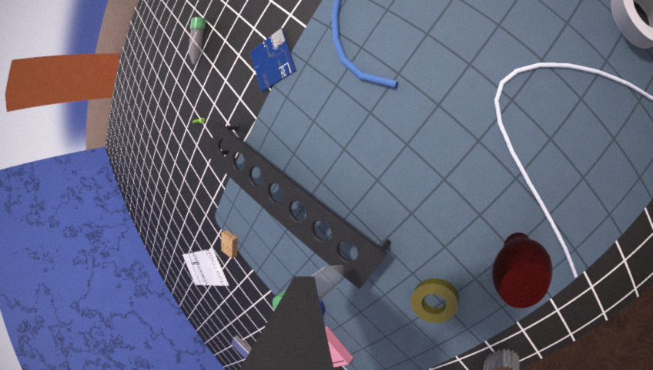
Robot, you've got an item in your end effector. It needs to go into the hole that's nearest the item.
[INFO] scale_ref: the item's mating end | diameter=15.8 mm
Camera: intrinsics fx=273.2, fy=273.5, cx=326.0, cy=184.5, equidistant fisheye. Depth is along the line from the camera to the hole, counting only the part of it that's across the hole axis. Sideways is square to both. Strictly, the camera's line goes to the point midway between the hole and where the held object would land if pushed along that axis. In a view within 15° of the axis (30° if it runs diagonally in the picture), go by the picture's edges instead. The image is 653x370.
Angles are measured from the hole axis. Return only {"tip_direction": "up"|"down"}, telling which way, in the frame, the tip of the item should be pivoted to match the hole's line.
{"tip_direction": "up"}

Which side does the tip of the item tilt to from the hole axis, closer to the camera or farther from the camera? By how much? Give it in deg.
1.9° closer

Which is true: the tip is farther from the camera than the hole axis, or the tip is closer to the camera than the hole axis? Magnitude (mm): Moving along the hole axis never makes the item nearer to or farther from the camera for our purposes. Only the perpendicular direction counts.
4.9 mm closer

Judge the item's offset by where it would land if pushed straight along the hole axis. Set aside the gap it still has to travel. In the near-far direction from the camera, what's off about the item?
It's too near the camera.

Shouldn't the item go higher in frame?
Yes
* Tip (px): (342, 267)
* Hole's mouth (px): (347, 252)
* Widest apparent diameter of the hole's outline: 22 px
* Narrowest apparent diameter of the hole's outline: 18 px
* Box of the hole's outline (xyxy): [337, 241, 357, 262]
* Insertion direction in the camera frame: [0.52, -0.21, 0.82]
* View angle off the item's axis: 43.2°
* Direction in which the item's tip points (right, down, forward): [0.58, -0.20, 0.79]
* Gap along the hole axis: 22.1 mm
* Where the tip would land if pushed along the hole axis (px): (356, 254)
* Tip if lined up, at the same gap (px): (332, 264)
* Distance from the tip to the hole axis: 7.9 mm
